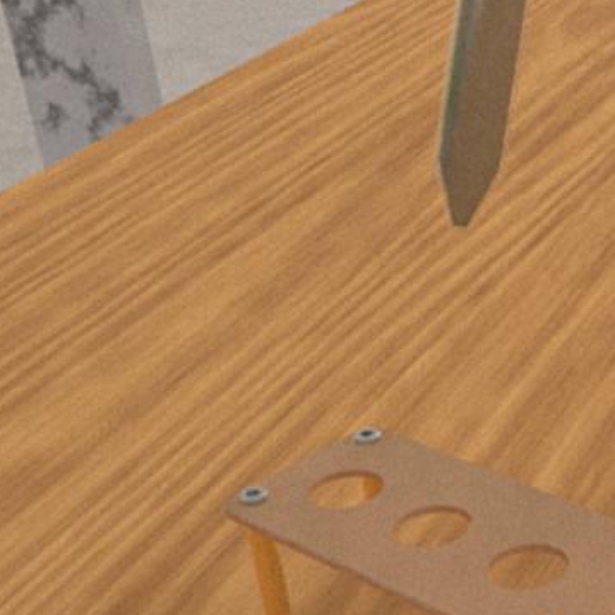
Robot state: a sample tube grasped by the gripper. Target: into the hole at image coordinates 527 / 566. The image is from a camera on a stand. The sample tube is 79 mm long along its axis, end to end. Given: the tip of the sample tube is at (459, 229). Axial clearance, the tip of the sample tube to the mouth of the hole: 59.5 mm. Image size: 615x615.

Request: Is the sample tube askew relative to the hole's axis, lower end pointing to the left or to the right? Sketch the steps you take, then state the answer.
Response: Lower end at (459, 229)
30 mm back along its center line: (488, 40)
If it were straight, that would be at (434, 40)
The difference has a component of 52.7 px to the right
At about 6.76 px/mm, that's 52.7 / 6.76 = 7.8 mm
Its tail end leans asin(7.8 / 30) = 15° that way, so its lower end points to the left
Answer: Left
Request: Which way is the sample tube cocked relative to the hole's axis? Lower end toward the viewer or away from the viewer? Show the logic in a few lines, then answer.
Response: If it were straight, the sample tube would be seen about 70° from end-on
It's seen about 73° from end-on
Its tail end leans 73 - 70 = 3° away from the viewer, so its lower end points toward the viewer
Answer: Toward
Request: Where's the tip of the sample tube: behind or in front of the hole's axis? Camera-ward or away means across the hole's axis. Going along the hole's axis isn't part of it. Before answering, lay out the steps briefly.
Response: Lower end at (459, 229), hole at (527, 566)
Gap along the axis ≈ 59.5 mm
Pushed straight in, it lands at (499, 546)
Its miss has a component of 23.4 px away from the viewer
Scale that way ≈ 3.09 px/mm
Offset = 23.4 / 3.09 = 7.6 mm
Answer: Behind
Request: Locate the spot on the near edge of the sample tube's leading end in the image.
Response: (459, 232)
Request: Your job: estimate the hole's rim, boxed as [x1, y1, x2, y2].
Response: [486, 544, 568, 589]
